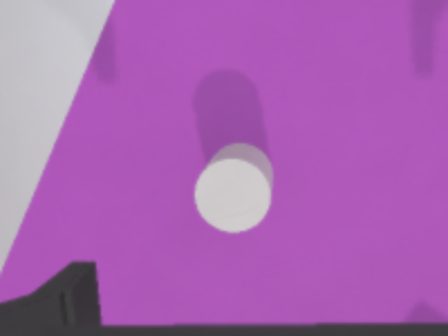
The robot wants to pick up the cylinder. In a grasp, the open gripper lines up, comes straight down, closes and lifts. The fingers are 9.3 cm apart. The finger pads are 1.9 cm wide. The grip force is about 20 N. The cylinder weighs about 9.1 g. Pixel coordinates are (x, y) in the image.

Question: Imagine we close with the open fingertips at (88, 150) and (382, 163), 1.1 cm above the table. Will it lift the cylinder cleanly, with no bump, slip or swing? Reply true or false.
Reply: true
